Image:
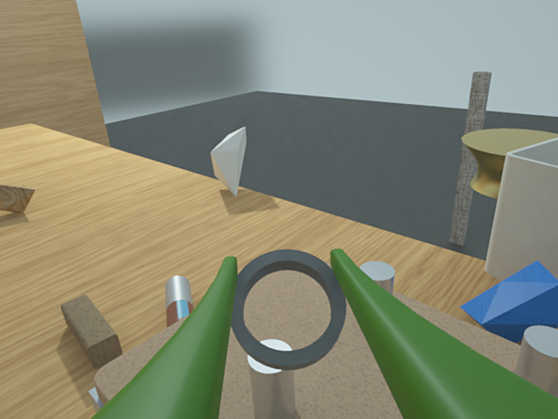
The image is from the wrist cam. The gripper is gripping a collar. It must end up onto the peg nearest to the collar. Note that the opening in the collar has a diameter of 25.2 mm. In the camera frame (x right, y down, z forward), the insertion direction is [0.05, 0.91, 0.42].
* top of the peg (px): (270, 355)
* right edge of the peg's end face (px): (292, 353)
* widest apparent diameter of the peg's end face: 45 px
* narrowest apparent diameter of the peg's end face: 33 px
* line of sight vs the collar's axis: 17 degrees
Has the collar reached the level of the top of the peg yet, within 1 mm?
no
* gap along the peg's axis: 16.3 mm
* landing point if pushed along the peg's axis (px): (289, 353)
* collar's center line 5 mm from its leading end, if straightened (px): (286, 296)
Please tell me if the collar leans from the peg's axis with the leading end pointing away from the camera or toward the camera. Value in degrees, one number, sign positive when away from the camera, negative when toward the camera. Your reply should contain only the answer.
34
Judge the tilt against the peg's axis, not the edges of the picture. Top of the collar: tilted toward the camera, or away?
Toward
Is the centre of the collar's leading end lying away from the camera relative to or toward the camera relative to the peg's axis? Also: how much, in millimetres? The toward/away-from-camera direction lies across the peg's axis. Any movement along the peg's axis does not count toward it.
0.2 mm away
